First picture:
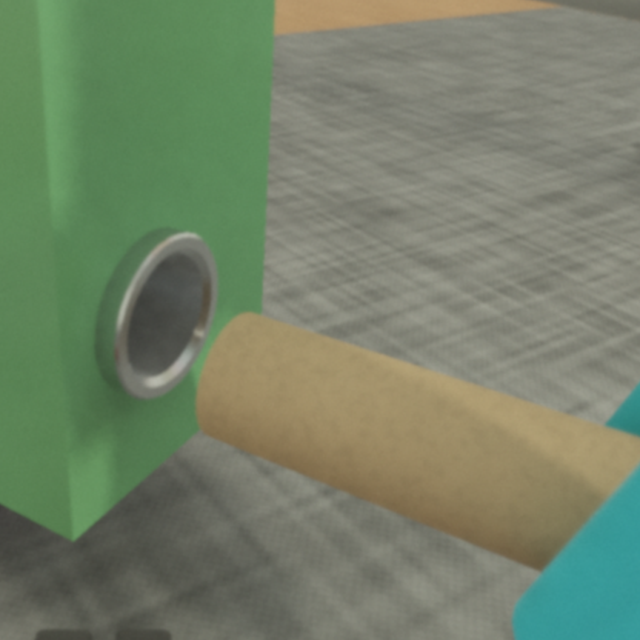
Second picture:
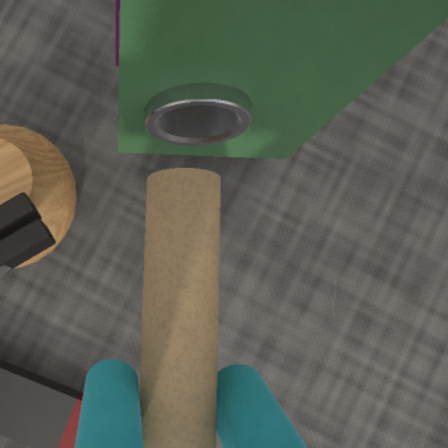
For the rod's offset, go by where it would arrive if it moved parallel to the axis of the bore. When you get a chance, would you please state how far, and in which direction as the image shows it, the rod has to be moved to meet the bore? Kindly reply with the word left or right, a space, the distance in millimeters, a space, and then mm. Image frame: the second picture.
right 3 mm
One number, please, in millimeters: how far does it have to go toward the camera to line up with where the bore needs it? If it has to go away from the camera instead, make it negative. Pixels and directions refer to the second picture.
+4 mm
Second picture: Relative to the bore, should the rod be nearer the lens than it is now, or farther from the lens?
Nearer
